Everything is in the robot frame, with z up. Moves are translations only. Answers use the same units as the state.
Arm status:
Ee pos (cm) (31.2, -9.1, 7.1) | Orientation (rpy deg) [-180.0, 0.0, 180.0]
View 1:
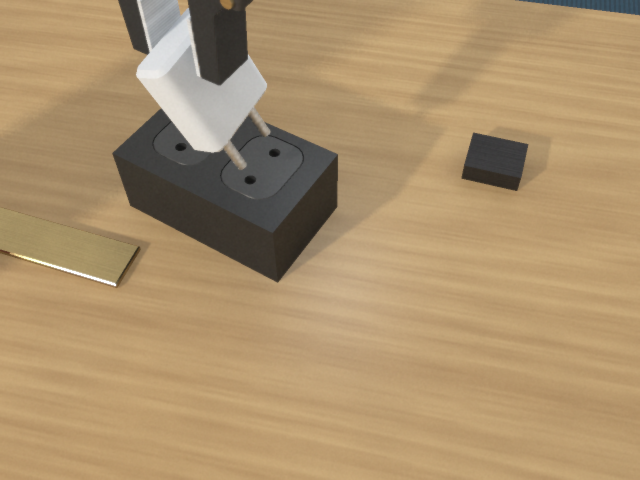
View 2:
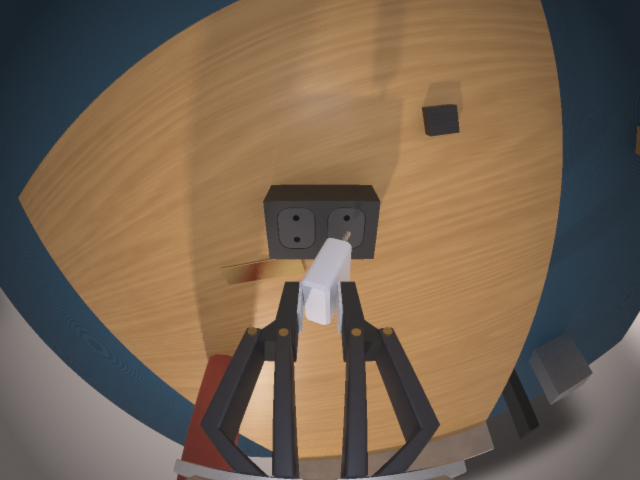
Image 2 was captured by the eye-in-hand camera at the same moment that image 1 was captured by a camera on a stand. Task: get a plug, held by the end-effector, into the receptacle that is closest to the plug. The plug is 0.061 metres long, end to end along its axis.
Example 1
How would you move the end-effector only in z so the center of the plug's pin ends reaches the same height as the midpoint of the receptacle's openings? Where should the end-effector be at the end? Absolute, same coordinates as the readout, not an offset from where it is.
(31.2, -9.1, 5.7)
